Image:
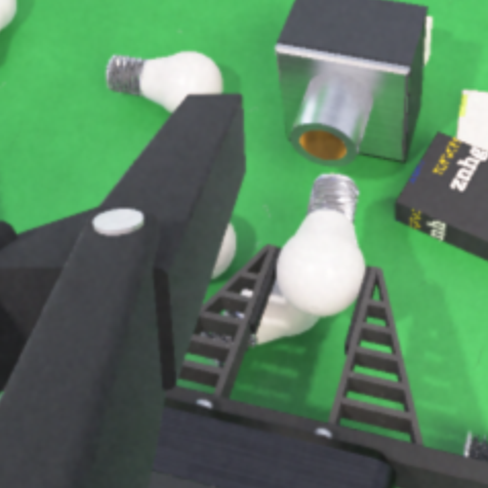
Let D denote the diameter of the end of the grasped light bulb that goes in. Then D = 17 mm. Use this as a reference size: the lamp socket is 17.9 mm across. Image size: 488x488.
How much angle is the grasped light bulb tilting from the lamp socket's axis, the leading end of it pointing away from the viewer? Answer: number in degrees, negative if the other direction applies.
+5.8

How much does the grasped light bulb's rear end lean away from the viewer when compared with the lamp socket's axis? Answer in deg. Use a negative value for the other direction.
-5.8

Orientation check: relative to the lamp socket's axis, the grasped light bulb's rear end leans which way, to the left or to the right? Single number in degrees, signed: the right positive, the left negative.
+5.9

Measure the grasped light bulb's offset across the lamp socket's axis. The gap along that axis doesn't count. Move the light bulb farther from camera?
Yes

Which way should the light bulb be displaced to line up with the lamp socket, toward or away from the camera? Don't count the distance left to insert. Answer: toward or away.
away

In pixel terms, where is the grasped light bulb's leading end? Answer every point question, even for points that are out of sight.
(335, 187)

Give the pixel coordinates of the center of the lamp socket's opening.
(323, 145)

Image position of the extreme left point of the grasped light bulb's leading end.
(314, 182)

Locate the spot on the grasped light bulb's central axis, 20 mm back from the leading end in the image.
(327, 233)

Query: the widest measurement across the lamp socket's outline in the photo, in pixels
47

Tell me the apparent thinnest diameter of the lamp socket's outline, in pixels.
27

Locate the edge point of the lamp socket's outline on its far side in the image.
(319, 158)

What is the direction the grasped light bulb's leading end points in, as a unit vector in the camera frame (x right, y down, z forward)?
[0.12, -0.72, 0.68]

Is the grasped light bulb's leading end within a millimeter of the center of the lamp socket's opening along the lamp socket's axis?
No

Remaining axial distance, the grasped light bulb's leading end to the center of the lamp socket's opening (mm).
20 mm

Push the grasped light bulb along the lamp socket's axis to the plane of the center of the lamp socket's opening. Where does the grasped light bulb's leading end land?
(350, 144)
